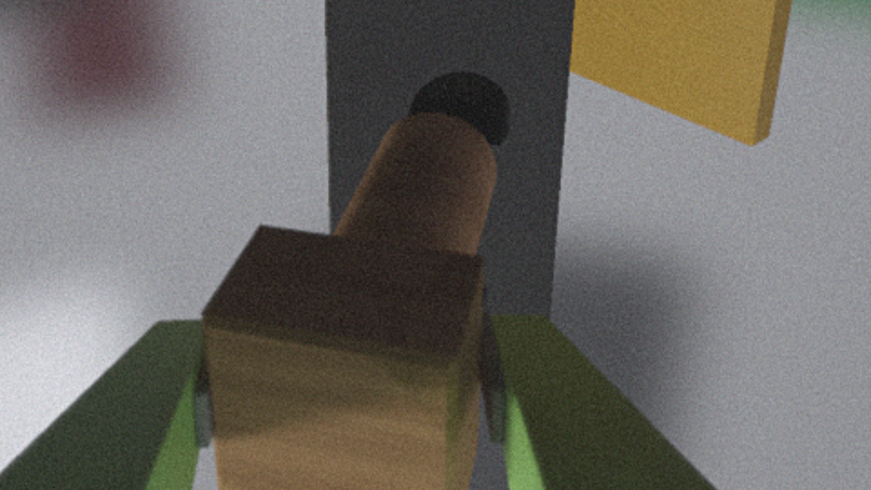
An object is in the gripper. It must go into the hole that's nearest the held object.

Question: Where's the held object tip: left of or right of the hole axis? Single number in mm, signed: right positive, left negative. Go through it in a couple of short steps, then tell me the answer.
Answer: Tip at (437, 163), hole at (459, 118)
Gap along the axis ≈ 28.2 mm
Pushed straight in, it lands at (427, 93)
Its miss has a component of 27.5 px left
Scale that way ≈ 4.95 px/mm
Offset = 27.5 / 4.95 = 5.6 mm
Final answer: -5.6

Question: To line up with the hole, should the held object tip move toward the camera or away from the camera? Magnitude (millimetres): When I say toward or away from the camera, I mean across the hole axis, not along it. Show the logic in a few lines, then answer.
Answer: Tip at (437, 163), hole at (459, 118)
Gap along the axis ≈ 28.2 mm
Pushed straight in, it lands at (427, 93)
Its miss has a component of 30.5 px toward the camera
Scale that way ≈ 4.44 px/mm
Offset = 30.5 / 4.44 = 6.9 mm
Final answer: 6.9 mm away

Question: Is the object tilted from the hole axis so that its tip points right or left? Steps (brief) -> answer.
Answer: Tip at (437, 163)
50 mm back along its center line: (360, 358)
If it were straight, that would be at (466, 367)
The difference has a component of 103.5 px left
At about 8.01 px/mm, that's 103.5 / 8.01 = 12.9 mm
Its tail end leans asin(12.9 / 50) = 15° that way, so its tip points right
Final answer: right

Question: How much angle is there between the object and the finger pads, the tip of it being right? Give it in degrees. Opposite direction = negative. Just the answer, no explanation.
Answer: 15

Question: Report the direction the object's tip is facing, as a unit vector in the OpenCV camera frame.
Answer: [0.26, -0.35, 0.90]

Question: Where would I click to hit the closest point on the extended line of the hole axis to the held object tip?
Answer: (475, 192)
